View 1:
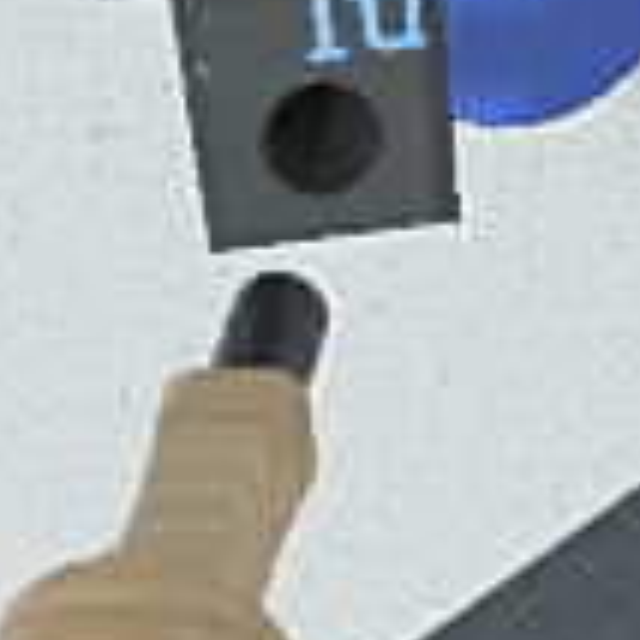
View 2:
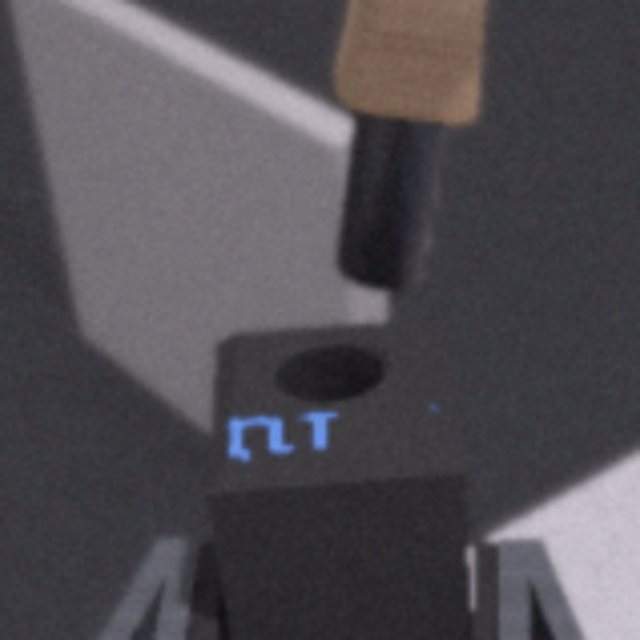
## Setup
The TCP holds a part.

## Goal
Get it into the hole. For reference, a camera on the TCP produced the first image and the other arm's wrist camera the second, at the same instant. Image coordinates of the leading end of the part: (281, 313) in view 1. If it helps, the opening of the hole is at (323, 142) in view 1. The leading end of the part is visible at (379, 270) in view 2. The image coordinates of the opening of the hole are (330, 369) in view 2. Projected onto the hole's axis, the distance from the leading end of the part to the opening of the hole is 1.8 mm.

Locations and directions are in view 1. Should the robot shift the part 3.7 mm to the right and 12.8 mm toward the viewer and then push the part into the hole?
Not yet. Tilt the part's tail end 12° to the right, pivoting on its tip. Then make that move, and guide it straight in.

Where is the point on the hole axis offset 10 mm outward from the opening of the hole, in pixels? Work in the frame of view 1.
(326, 211)

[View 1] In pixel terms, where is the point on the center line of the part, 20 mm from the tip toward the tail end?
(230, 461)

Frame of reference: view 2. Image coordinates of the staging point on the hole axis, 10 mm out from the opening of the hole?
(318, 257)

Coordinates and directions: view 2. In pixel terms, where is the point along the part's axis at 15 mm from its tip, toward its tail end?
(403, 105)

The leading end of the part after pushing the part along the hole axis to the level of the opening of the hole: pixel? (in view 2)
(380, 289)

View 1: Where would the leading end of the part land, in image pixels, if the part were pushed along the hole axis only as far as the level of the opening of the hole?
(281, 300)

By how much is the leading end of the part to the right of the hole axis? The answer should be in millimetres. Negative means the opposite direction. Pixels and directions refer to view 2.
4.9
